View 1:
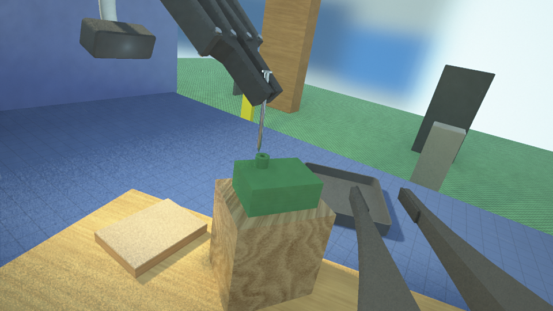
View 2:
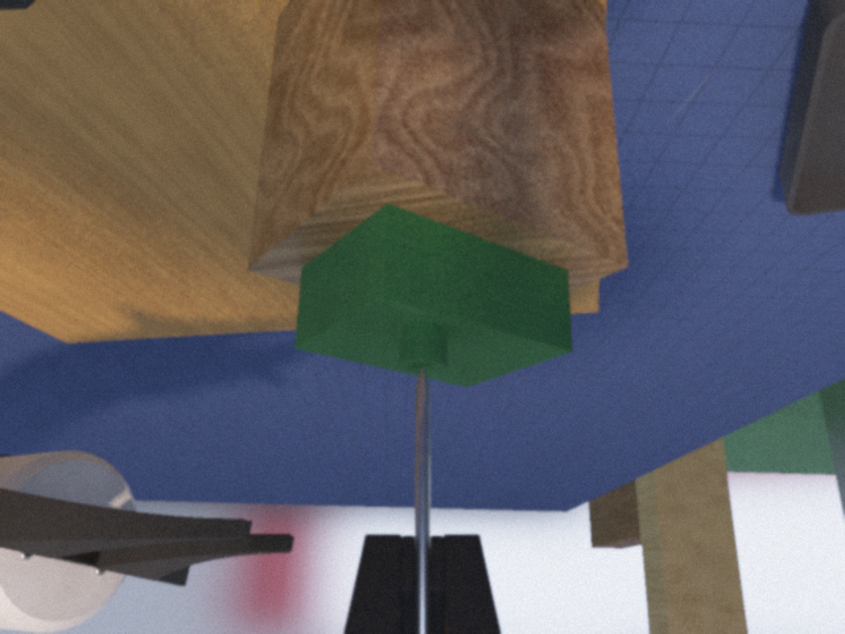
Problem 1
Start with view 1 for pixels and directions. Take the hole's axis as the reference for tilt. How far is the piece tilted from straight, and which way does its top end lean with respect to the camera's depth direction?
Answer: 3 degrees, top end away from the camera
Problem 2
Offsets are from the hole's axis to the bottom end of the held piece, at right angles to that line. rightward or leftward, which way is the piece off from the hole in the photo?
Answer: leftward
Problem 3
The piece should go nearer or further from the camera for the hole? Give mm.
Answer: Nearer, 2.2 mm.
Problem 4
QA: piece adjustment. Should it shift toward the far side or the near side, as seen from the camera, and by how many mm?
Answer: Near side, 2.2 mm
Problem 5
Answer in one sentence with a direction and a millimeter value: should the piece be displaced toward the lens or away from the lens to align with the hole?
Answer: It should be displaced 2.2 mm toward the lens.
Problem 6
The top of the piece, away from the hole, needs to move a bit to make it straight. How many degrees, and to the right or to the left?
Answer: 2° to the right
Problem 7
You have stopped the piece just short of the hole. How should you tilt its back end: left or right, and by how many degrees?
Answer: Right, 2°
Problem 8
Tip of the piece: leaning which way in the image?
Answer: Right
